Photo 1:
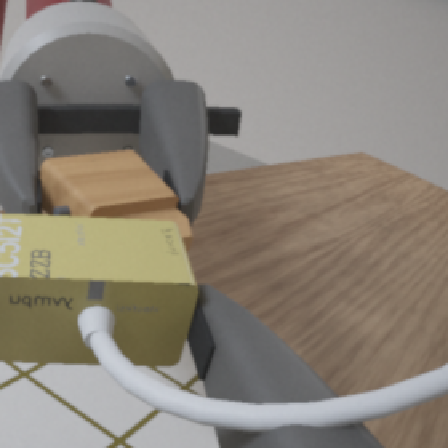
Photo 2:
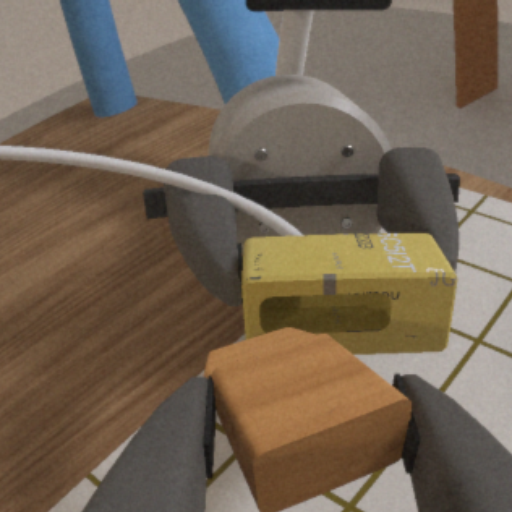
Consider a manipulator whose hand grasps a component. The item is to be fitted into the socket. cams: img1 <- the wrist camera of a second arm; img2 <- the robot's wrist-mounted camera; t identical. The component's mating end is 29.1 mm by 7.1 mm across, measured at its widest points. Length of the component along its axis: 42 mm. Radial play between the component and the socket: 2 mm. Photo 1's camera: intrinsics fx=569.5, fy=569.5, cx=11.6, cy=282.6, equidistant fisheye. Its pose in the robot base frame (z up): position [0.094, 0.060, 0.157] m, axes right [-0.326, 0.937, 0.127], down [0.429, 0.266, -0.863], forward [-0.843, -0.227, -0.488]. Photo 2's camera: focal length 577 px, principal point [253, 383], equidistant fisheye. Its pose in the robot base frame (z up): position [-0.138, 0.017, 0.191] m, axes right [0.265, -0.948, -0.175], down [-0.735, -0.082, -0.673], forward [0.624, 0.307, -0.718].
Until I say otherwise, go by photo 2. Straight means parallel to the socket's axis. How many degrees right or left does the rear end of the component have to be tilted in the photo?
23.5° left.
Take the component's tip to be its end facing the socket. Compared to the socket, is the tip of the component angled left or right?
Left.
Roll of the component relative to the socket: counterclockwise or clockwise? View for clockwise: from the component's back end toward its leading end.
Counterclockwise
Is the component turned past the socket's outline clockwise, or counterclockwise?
counterclockwise
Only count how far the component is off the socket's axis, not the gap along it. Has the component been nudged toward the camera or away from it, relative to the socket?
Away from it
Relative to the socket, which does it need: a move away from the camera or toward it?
toward
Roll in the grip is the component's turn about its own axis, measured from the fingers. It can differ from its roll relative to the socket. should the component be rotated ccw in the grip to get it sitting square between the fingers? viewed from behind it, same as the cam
no
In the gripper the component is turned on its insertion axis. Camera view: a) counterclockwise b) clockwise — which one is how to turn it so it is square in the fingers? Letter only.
b
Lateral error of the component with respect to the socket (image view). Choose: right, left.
Left
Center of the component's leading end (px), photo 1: [158, 249]
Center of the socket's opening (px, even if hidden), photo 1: [90, 253]
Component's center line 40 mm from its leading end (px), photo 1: [91, 181]
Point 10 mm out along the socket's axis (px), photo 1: [88, 231]
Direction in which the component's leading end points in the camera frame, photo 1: [0.34, 0.58, -0.74]
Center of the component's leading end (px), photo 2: [251, 347]
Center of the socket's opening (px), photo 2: [325, 314]
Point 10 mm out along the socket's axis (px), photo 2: [330, 336]
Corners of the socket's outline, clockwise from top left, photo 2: [258, 297], [392, 293], [389, 330], [260, 335]
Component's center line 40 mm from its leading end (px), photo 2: [332, 452]
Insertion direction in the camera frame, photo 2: [0.01, -0.62, 0.79]
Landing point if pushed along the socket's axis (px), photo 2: [251, 329]
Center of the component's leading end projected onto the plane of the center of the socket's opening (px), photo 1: [163, 268]
